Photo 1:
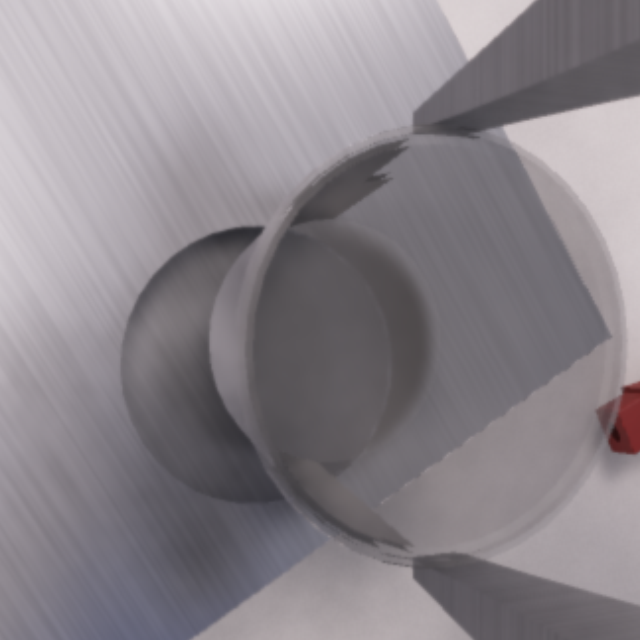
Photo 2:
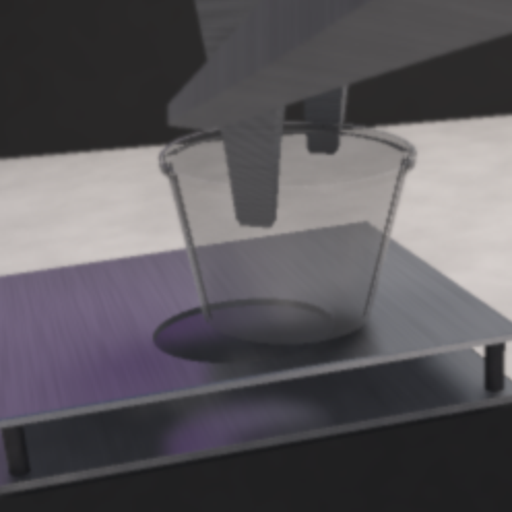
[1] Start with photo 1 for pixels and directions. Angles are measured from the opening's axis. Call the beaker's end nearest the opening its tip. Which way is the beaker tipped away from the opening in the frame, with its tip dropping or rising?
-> rising
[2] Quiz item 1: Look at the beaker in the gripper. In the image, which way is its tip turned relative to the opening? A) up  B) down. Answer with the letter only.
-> A
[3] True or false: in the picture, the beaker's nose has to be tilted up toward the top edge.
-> False
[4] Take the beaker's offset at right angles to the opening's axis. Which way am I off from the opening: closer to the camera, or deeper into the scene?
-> Deeper into the scene.
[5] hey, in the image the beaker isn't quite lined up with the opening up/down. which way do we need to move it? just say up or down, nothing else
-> down
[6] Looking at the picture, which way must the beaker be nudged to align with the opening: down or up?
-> Down
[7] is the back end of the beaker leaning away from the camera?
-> yes
